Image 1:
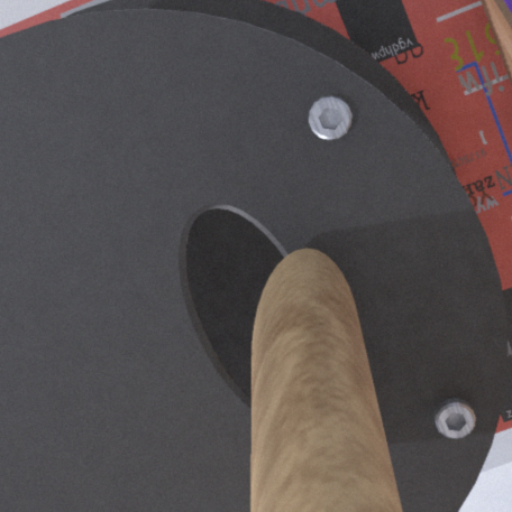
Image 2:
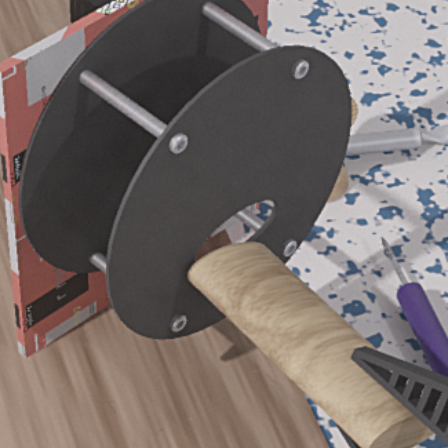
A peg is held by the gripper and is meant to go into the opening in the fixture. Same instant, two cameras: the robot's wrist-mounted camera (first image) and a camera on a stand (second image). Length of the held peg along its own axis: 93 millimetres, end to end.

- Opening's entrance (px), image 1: (255, 317)
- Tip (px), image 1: (307, 360)
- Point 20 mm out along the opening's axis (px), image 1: (244, 371)
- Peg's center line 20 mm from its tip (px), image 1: (314, 428)
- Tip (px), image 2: (228, 263)
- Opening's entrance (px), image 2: (237, 233)
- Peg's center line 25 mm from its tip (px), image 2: (273, 306)
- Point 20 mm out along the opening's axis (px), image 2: (277, 263)
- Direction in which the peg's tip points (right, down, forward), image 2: [-0.63, -0.59, 0.50]
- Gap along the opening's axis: 4 mm
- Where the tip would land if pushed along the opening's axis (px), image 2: (219, 256)
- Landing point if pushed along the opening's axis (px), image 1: (307, 349)
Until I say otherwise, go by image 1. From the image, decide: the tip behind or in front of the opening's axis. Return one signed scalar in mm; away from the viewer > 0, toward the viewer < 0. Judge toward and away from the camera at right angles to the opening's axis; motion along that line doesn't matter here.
4
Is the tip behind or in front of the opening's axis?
Behind
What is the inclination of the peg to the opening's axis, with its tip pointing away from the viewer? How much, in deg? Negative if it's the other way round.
-3
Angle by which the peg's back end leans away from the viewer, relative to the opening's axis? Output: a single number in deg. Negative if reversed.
3
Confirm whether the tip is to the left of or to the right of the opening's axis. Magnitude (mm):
9 mm right
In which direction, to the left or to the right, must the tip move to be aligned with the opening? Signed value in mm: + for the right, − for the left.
-9
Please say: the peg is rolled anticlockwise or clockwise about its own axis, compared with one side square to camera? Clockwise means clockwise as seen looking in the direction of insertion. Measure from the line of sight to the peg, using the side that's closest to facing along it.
Clockwise
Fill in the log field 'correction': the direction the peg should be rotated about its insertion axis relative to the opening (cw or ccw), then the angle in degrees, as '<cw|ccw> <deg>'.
ccw 22
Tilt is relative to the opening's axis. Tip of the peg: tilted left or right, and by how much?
Left by 5°
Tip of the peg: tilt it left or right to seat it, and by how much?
Right by 5°
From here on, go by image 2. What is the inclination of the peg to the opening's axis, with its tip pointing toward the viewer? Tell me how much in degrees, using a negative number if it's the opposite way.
-1
